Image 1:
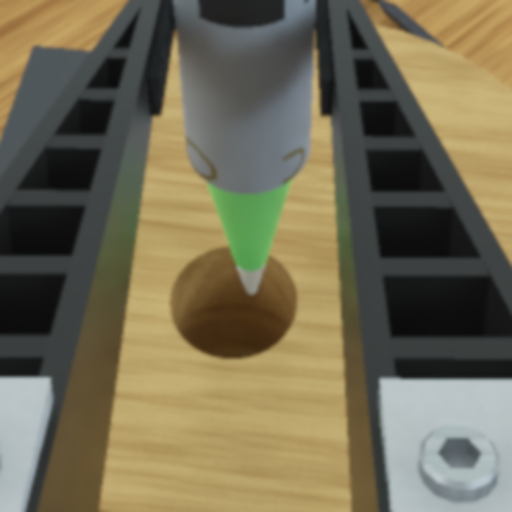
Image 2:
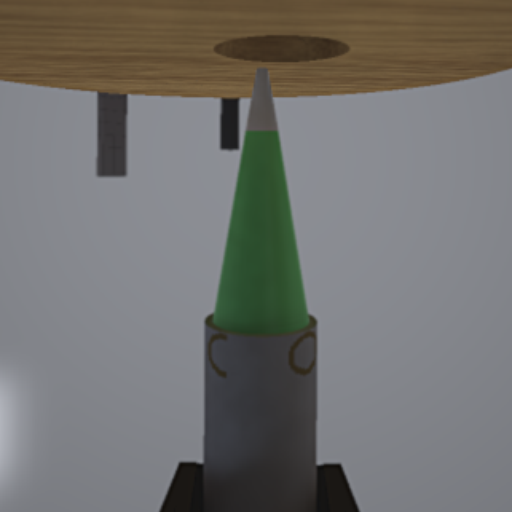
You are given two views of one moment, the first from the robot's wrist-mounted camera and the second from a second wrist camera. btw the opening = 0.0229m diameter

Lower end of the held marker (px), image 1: (251, 289)
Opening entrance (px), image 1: (233, 300)
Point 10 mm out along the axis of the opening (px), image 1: (232, 270)
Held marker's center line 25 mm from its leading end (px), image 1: (249, 208)
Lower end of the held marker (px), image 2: (262, 68)
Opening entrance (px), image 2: (281, 50)
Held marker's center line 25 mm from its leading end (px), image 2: (261, 216)
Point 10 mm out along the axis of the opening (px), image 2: (281, 109)
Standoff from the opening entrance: 3.0 mm
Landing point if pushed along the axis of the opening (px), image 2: (262, 50)
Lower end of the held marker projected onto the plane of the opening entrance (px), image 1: (251, 298)
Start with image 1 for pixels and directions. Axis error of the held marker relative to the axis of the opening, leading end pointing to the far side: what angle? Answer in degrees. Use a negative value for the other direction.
0
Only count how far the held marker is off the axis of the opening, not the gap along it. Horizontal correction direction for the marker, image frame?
left
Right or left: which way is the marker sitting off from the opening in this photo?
right
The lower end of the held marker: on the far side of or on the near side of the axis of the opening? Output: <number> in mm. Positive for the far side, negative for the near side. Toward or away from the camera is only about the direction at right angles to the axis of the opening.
0.3
